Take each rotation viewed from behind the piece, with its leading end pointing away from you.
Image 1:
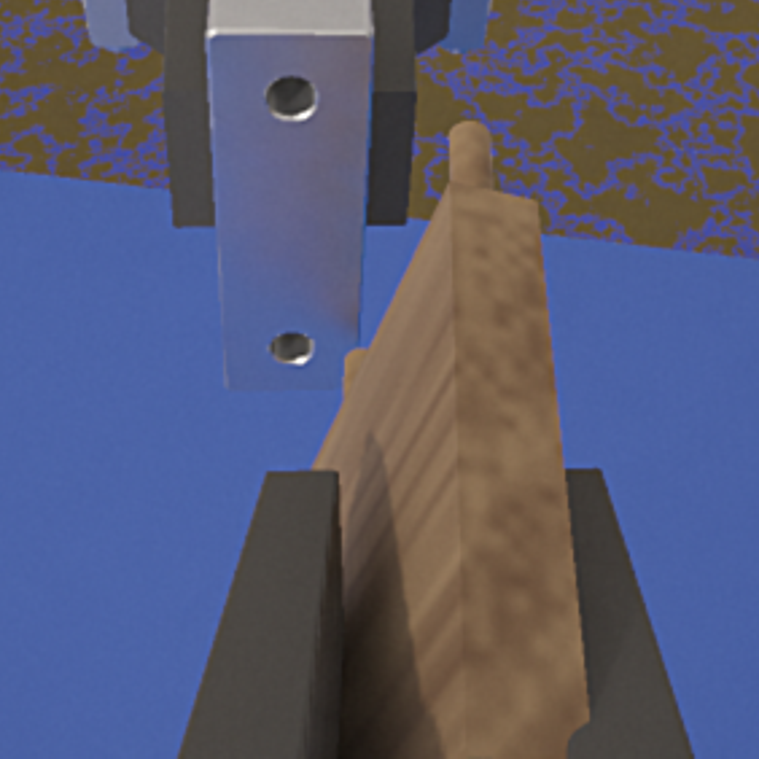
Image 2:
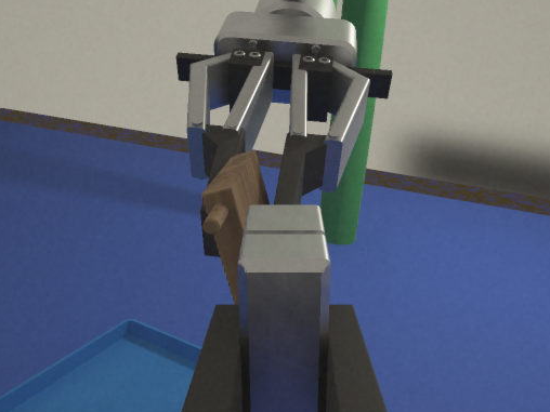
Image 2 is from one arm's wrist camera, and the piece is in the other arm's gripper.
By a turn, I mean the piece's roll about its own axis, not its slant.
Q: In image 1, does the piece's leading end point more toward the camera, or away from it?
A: away
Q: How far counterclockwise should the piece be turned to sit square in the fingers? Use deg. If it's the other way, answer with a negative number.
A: +19
